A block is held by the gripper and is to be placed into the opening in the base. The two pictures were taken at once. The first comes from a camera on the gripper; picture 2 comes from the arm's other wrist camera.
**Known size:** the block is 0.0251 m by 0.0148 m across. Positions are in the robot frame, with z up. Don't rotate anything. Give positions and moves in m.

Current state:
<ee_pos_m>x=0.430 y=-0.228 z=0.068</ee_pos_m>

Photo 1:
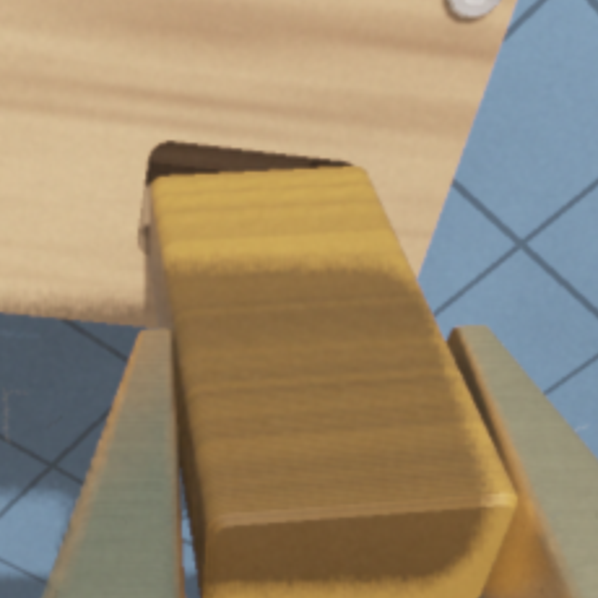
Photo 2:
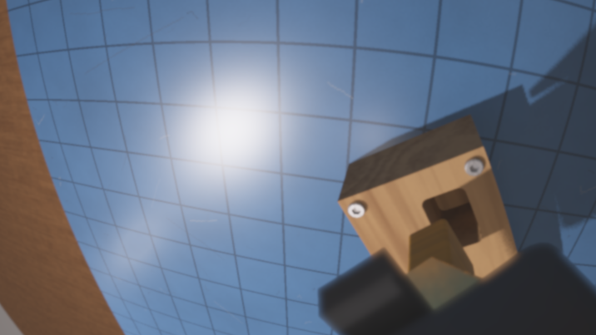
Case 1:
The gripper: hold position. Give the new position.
x=0.430 y=-0.228 z=0.068
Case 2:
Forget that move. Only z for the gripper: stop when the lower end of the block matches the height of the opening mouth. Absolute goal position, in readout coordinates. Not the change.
x=0.430 y=-0.228 z=0.055
